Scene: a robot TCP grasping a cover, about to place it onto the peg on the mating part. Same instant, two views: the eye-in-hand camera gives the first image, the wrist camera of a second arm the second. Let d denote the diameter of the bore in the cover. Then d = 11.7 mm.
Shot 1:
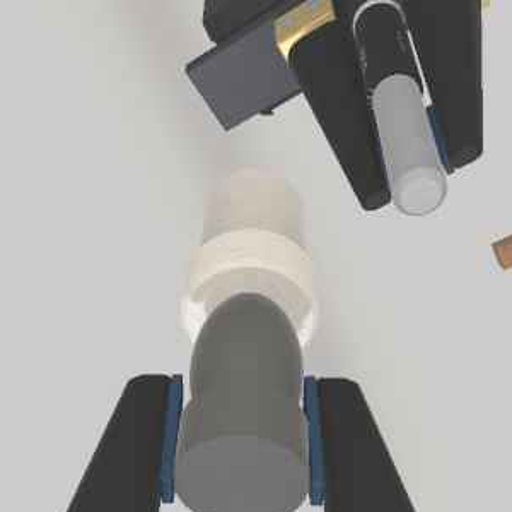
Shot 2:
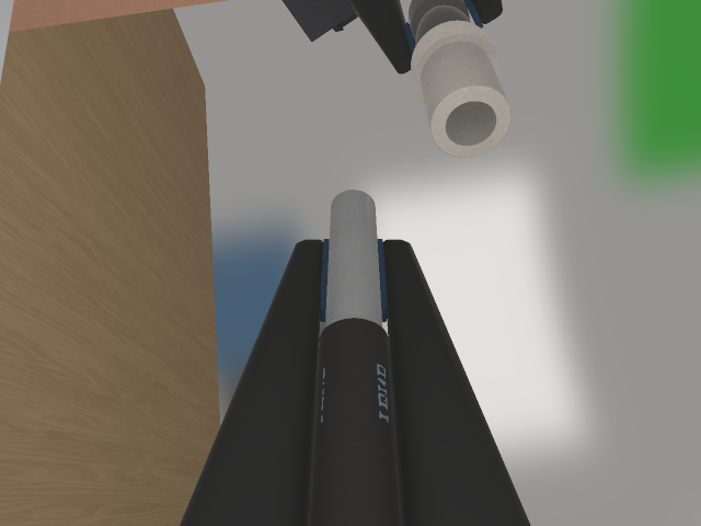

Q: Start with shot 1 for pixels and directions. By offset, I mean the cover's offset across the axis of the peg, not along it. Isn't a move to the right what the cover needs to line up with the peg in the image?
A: Yes

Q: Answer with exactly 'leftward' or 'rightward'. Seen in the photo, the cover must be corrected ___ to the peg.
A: rightward

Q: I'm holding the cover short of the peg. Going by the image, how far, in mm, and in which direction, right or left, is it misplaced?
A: 31.8 mm, left

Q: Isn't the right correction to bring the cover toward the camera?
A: No

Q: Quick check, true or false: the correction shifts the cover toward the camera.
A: False

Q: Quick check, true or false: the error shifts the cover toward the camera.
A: True

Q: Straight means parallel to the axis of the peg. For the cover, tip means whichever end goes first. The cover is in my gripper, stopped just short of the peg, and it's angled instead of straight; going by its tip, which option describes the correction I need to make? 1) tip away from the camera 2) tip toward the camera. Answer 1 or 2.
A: 2

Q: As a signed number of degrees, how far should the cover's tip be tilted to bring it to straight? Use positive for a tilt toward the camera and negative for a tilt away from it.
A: +3.2°

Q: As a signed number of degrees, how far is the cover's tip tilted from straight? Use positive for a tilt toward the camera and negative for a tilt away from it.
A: -3.2°
